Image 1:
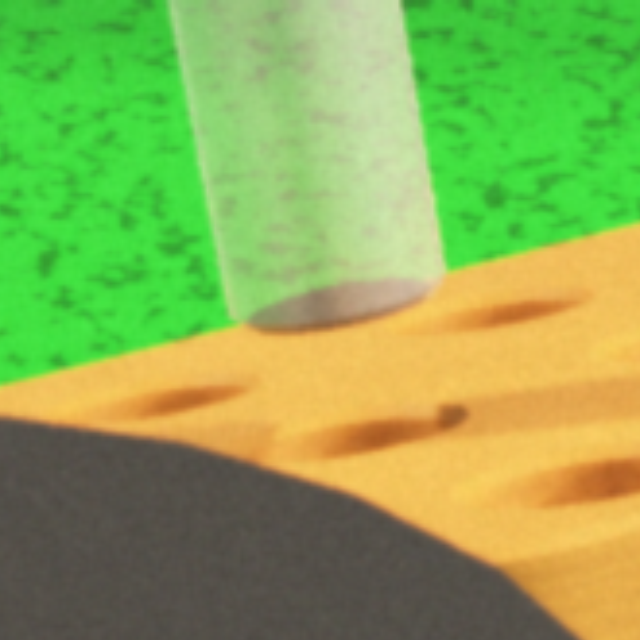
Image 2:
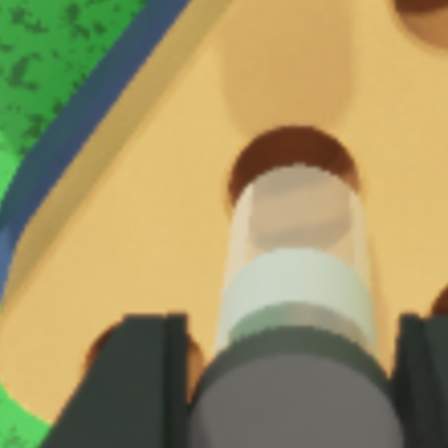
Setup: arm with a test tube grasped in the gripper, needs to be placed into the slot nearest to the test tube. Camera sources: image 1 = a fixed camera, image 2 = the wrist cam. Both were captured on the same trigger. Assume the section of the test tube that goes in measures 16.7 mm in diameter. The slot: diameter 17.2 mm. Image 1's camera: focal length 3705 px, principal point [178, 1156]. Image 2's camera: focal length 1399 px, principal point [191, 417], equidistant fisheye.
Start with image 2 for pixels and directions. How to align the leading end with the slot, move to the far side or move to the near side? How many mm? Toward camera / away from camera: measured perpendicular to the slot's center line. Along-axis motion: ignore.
near side, 1 mm
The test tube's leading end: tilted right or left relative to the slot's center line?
right
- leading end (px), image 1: [339, 306]
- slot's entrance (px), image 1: [348, 432]
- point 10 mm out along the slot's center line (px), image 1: [328, 303]
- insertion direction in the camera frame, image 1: [0.17, 0.92, 0.36]
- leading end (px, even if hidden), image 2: [299, 225]
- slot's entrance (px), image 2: [294, 189]
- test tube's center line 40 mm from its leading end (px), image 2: [295, 385]
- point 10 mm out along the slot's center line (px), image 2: [300, 219]
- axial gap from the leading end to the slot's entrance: 10 mm
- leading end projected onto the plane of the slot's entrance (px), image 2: [294, 196]
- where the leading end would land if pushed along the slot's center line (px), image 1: [358, 431]
